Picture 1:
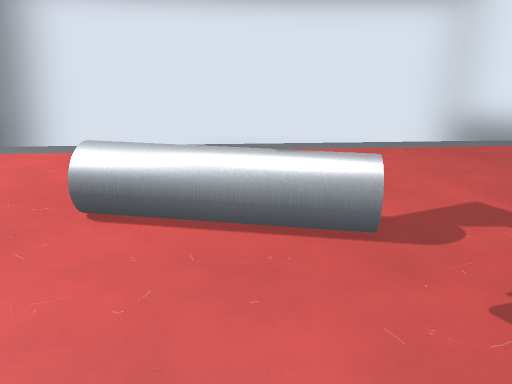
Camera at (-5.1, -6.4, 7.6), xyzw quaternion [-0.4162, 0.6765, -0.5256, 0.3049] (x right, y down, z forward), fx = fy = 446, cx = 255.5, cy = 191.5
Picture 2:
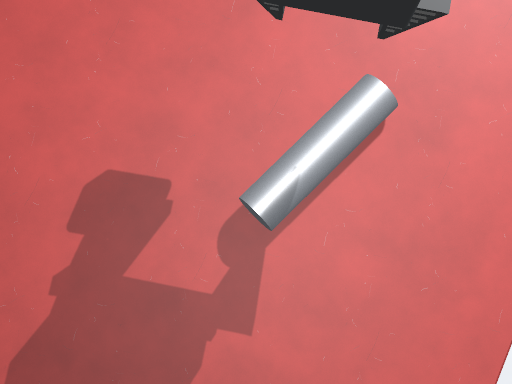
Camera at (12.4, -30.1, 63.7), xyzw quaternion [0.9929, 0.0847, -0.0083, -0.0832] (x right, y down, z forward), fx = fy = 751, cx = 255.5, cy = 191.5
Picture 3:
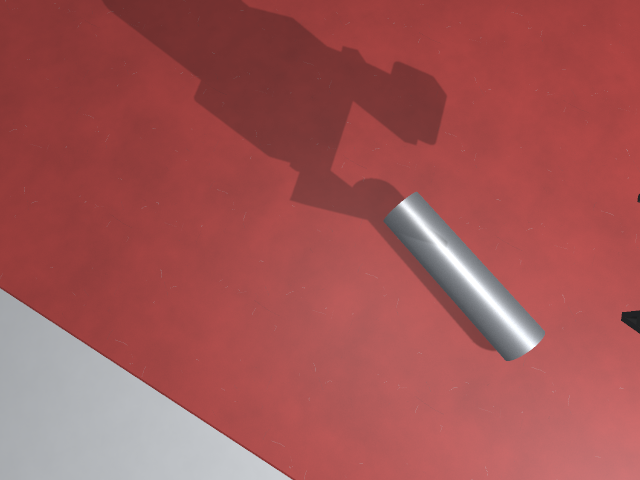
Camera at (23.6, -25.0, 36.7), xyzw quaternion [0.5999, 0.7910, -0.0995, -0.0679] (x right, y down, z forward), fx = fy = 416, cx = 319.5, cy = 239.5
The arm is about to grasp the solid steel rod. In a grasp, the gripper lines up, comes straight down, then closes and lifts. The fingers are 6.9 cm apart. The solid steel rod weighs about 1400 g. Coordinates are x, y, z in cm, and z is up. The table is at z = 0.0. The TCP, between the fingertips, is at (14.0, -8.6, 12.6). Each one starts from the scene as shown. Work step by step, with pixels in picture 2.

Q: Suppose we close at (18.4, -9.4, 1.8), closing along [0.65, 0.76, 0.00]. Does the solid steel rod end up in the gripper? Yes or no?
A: Open fingertips: (337, 114) and (398, 64)
Their height above the table: 1.8 cm
Way in: a finger hits the solid steel rod at (343, 112).
Answer: No

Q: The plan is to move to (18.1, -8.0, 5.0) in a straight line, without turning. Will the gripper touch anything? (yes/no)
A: Path of the gripper's tip: (330, 22) to (372, 59)
Height above the table: 12.6 cm to 5.0 cm
Nothing is in the way.
Answer: no
